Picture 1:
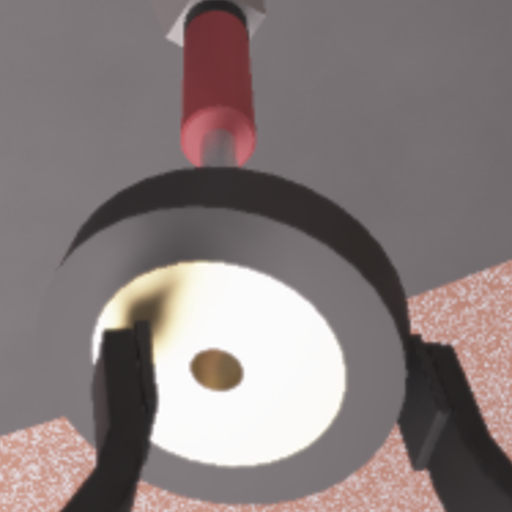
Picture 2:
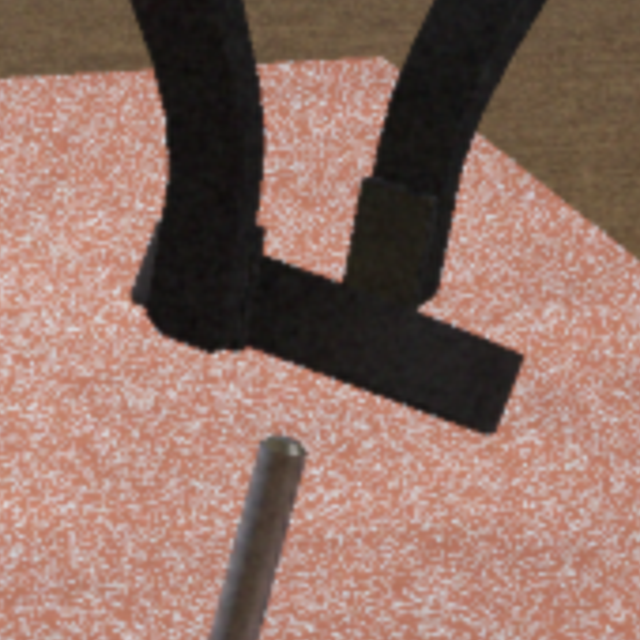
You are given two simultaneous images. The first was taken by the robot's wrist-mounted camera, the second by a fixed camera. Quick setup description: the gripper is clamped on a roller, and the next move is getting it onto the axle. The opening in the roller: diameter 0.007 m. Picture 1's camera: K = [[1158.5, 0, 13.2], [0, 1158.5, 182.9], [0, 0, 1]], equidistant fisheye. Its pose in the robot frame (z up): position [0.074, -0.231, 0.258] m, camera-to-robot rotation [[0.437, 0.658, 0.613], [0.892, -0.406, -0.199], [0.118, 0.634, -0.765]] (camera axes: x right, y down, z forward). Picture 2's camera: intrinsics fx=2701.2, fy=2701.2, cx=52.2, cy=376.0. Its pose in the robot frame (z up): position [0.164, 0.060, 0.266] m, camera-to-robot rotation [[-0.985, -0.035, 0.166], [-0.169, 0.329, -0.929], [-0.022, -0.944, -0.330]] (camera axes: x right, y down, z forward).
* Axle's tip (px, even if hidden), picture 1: [220, 285]
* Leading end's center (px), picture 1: [232, 321]
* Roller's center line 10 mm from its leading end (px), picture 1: [217, 369]
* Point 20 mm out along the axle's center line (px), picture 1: [220, 383]
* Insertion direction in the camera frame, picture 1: [0.14, -0.53, 0.84]
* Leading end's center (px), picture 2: [309, 369]
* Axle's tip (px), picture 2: [286, 439]
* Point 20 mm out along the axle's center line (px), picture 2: [328, 278]
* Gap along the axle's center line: 9.2 mm
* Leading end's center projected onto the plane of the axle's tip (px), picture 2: [289, 443]
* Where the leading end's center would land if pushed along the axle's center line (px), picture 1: [231, 278]
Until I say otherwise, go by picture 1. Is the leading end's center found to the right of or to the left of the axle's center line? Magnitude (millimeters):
Right, 1.5 mm
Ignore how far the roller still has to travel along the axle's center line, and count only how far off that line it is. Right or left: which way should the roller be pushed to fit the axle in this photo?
It should be pushed to the left.
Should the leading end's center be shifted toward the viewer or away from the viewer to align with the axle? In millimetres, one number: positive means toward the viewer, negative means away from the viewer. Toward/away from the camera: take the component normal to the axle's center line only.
-1.1
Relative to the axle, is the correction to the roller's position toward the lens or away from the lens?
Away from the lens
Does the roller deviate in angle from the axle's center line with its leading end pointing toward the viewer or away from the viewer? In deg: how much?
Away, 2.3°
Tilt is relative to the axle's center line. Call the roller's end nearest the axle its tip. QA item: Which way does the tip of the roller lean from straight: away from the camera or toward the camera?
The tip leans 2.3° away from the camera.
